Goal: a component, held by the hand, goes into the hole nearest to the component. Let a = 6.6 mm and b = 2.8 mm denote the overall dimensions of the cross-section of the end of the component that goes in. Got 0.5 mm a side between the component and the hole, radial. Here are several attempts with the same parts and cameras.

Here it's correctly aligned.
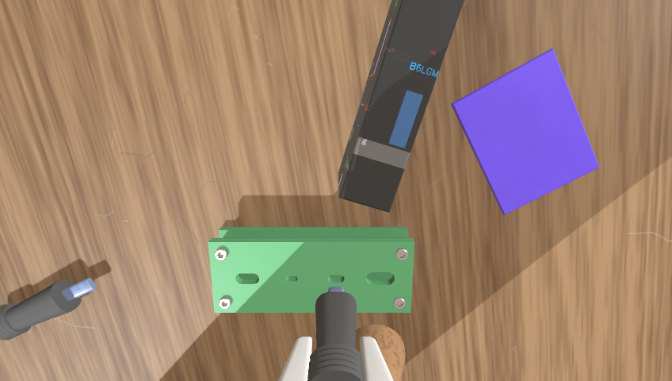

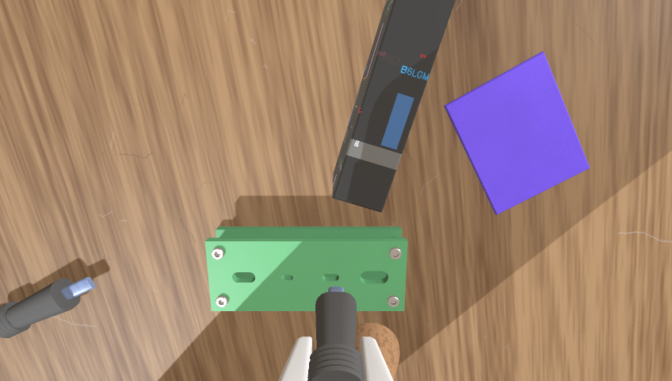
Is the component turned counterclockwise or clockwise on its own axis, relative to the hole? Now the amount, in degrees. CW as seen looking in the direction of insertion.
0.0°
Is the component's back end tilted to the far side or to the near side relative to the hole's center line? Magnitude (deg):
0.0°
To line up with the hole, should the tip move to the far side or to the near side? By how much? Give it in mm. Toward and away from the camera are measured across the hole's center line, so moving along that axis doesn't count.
far side, 0.9 mm
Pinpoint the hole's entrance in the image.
[330, 277]

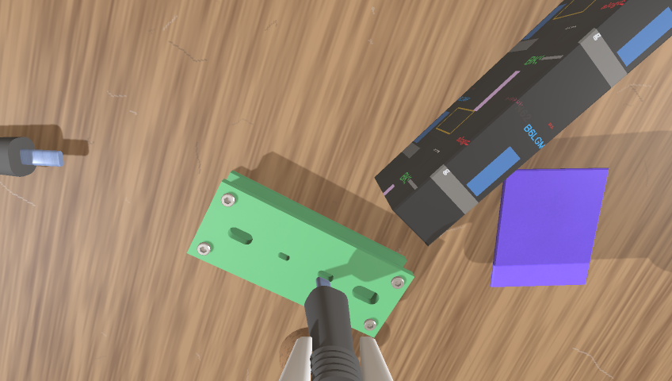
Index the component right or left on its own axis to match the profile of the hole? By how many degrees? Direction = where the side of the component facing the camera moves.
left, 0.6°
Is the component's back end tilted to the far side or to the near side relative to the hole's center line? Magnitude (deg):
far side, 4.2°
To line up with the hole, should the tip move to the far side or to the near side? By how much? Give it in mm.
near side, 0.6 mm
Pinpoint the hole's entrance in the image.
[325, 276]

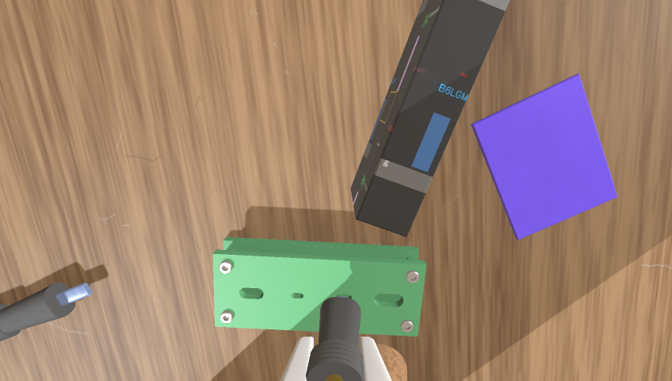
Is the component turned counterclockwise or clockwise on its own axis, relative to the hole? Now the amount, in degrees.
counterclockwise, 0.2°
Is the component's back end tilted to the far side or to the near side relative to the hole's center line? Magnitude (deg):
near side, 7.1°
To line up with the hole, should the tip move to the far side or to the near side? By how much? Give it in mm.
far side, 1.1 mm
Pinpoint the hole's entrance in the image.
[343, 298]

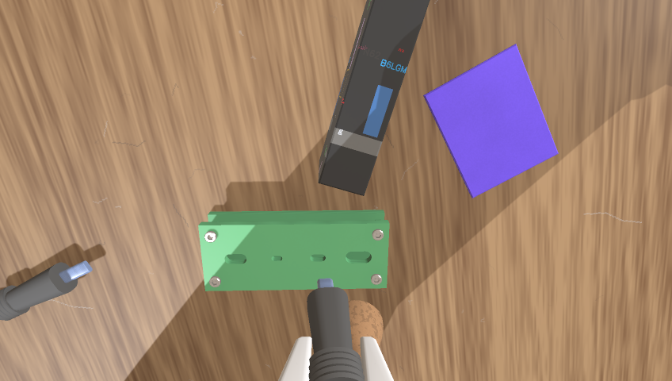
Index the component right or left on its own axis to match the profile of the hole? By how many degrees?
0.0°
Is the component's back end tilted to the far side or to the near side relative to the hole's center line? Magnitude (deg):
far side, 4.2°
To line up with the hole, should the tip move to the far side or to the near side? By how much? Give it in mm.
far side, 2.0 mm
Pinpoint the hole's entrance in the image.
[317, 257]

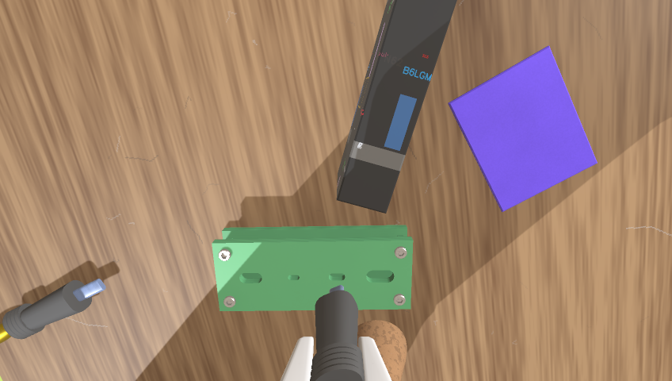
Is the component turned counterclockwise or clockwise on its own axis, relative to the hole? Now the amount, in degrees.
counterclockwise, 23.0°
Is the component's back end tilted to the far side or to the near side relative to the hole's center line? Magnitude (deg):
near side, 1.2°
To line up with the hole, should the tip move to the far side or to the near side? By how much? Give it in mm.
far side, 1.4 mm
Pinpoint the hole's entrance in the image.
[336, 277]
